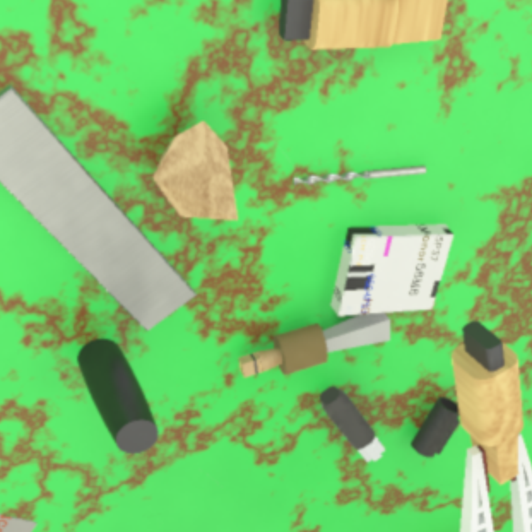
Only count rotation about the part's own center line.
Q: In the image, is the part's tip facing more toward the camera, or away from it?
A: toward
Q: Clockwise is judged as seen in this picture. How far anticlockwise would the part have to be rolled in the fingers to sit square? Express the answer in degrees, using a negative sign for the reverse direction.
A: -7.6
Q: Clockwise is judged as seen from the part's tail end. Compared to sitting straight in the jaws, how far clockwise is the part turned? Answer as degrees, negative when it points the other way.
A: +7.6
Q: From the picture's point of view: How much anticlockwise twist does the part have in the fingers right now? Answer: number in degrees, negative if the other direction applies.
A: +7.6
